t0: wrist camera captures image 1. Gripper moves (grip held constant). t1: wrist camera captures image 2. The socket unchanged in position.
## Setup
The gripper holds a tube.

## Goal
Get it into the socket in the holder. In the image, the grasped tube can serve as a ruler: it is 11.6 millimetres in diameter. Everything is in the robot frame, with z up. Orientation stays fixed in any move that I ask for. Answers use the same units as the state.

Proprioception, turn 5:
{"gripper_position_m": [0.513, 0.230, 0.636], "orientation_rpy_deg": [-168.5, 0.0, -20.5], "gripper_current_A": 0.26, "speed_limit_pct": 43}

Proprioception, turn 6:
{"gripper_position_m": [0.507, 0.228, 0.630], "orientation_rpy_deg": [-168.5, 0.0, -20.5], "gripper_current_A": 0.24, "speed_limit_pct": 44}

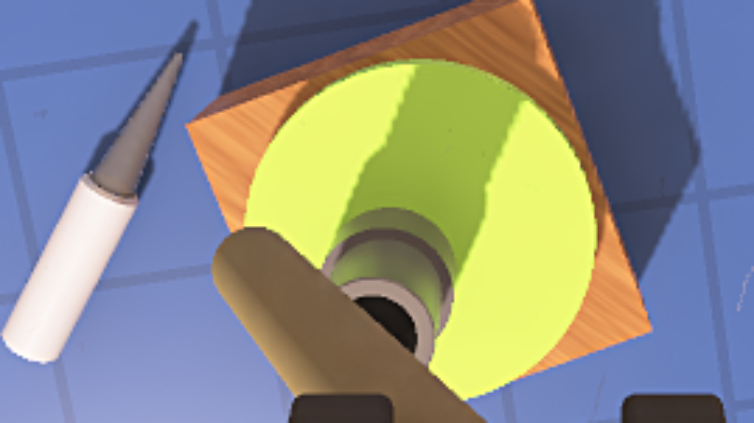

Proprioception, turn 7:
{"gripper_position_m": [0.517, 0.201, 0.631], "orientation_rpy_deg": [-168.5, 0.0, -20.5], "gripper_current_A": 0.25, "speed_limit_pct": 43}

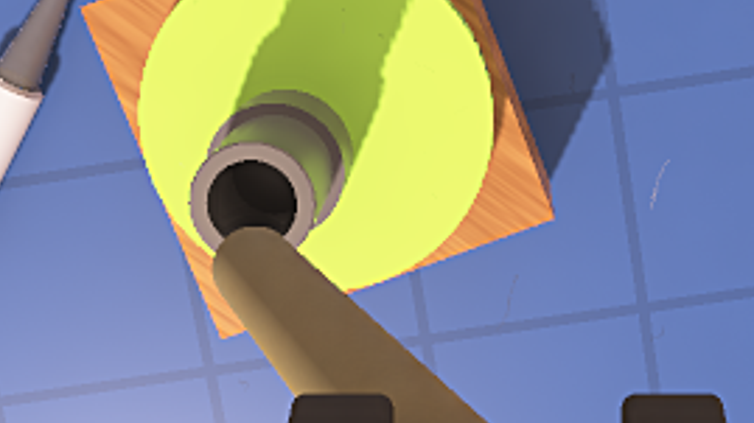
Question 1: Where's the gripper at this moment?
[0.517, 0.201, 0.631]

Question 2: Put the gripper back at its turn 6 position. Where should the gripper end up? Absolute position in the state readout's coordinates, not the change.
[0.507, 0.228, 0.630]
